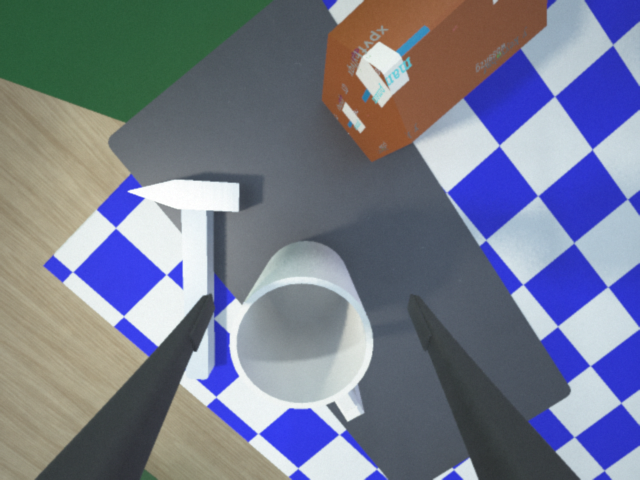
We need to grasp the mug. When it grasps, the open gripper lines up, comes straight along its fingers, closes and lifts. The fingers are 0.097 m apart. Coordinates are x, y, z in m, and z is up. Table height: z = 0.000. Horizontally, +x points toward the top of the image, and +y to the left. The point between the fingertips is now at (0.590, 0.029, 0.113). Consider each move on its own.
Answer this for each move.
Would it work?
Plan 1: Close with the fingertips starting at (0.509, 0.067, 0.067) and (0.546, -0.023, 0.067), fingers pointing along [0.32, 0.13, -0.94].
Yes
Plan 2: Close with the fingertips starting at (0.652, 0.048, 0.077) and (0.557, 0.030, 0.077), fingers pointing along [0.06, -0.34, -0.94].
Yes
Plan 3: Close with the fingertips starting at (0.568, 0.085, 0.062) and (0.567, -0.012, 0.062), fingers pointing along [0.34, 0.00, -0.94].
Yes
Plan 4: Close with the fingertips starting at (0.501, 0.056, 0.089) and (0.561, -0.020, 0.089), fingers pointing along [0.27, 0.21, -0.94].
Yes
